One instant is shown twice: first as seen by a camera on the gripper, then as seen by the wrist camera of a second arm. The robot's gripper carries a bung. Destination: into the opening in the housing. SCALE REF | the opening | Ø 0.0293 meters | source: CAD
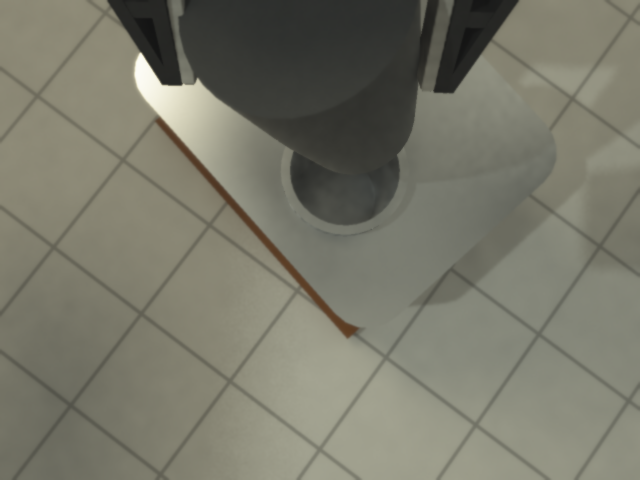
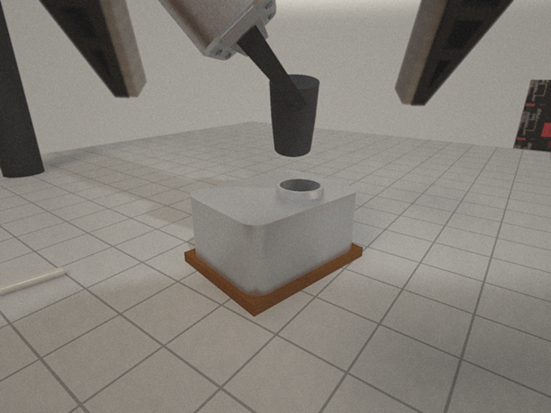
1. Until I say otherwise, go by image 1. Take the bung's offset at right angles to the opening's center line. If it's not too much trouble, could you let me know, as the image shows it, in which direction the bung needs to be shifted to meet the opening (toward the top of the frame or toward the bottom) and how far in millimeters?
Toward the bottom of the frame, 5.9 mm
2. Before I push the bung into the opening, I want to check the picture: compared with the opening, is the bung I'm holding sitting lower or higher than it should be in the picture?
higher
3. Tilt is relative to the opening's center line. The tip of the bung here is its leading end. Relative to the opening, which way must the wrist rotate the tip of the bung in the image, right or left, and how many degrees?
Left, 16 degrees
